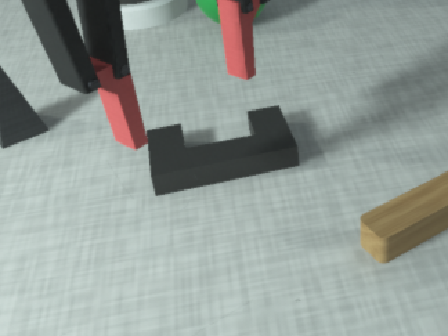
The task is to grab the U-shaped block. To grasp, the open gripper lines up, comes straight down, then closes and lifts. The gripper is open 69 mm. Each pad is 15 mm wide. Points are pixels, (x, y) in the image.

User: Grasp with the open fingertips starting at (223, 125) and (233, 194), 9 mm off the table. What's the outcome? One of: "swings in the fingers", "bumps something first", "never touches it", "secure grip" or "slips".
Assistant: secure grip
